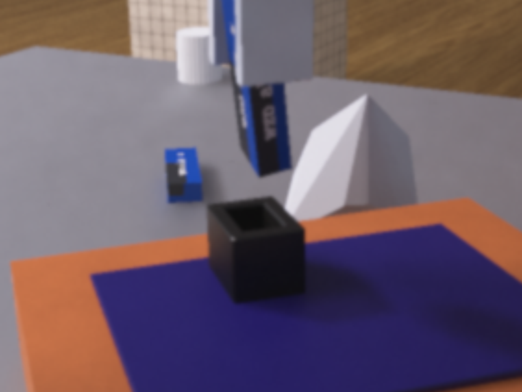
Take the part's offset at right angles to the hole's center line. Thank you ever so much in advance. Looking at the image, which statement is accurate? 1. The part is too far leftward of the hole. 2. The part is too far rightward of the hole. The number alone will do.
2
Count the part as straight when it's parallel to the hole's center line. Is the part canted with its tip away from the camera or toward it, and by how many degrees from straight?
Tip away from the camera, 17°
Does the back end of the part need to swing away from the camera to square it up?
Yes
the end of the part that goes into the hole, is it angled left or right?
right
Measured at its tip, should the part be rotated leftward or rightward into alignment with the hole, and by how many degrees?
Leftward, 4°
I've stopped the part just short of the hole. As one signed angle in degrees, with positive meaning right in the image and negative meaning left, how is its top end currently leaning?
-4°
